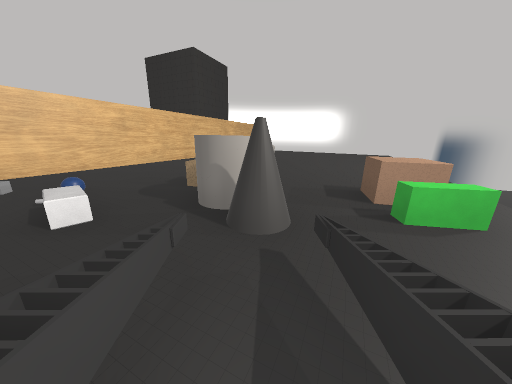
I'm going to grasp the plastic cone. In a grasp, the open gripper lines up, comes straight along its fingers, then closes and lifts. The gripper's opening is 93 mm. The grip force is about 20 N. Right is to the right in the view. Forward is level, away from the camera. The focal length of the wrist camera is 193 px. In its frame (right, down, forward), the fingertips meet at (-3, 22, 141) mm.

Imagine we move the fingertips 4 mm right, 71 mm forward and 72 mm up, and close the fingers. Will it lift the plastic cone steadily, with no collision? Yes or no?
No
